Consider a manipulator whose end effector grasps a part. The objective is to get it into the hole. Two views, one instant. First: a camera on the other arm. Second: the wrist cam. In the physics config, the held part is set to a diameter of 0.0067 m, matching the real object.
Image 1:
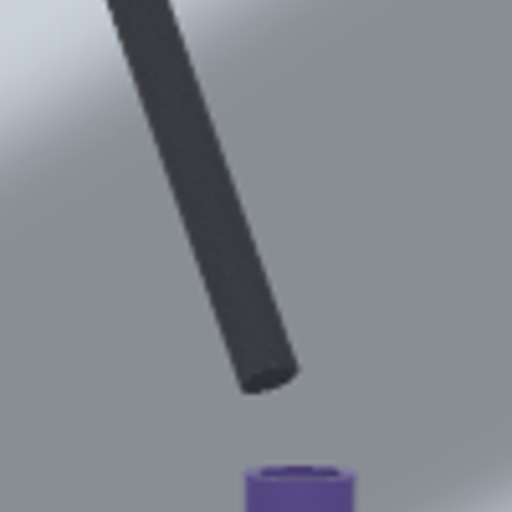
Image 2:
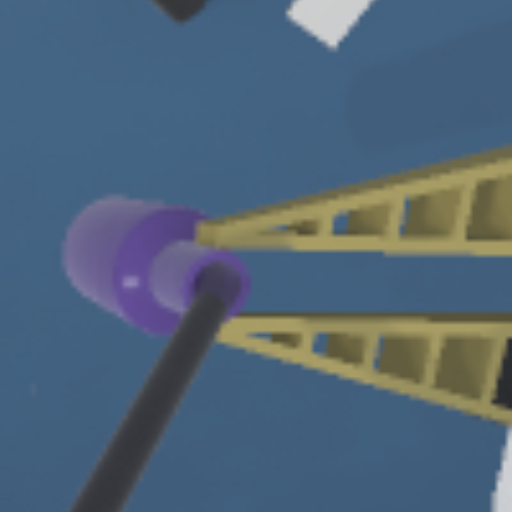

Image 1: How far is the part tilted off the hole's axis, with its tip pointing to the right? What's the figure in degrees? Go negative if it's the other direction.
18.8
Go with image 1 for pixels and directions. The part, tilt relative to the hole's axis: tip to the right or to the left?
right
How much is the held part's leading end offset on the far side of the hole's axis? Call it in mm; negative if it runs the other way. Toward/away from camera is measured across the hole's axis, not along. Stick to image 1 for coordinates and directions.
3.3
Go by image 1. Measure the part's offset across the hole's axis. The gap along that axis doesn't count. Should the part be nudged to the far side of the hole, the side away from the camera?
No
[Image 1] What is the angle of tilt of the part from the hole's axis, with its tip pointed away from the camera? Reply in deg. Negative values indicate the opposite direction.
-24.6
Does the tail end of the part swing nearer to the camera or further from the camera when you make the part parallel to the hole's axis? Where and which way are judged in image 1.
nearer
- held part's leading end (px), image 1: (269, 379)
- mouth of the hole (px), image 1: (300, 472)
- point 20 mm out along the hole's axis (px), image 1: (301, 271)
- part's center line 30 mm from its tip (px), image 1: (180, 124)
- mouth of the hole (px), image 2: (216, 288)
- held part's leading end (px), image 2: (207, 312)
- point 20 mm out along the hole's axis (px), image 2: (244, 298)
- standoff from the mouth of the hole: 9.2 mm
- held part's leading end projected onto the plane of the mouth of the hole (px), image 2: (195, 307)
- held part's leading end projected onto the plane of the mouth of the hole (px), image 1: (269, 468)
